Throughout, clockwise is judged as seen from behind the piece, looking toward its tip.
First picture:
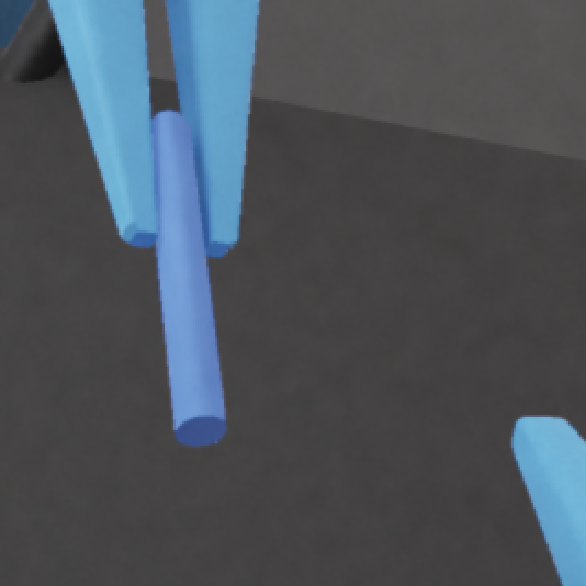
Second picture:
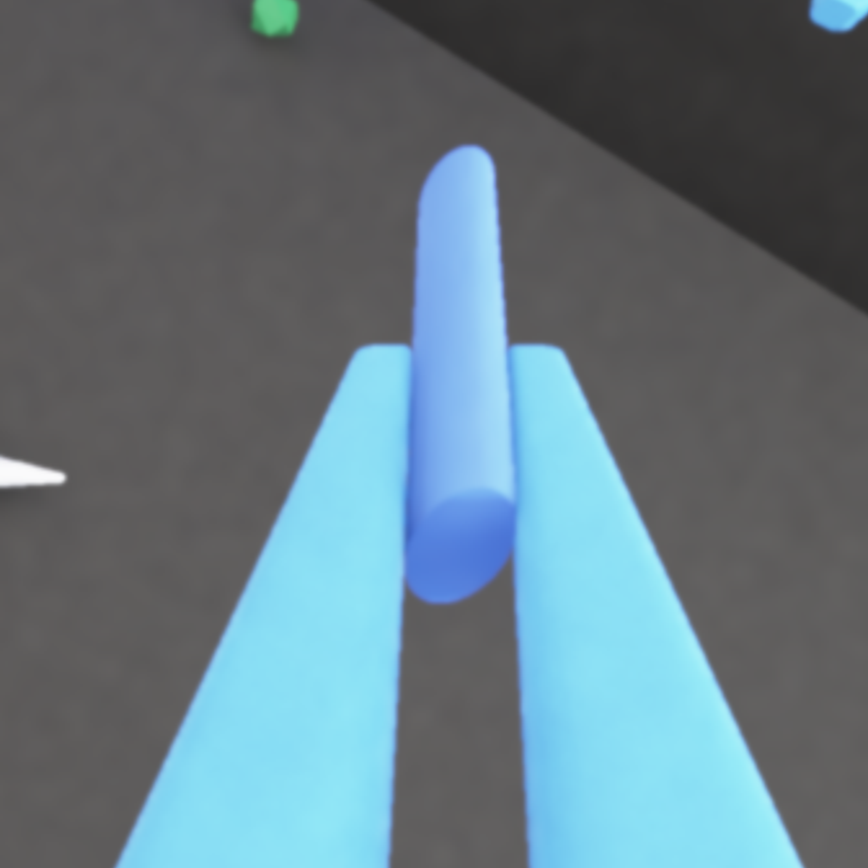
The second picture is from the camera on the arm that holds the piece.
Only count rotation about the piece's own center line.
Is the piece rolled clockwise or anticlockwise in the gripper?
Clockwise
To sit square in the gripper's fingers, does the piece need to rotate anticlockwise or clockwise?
Anticlockwise
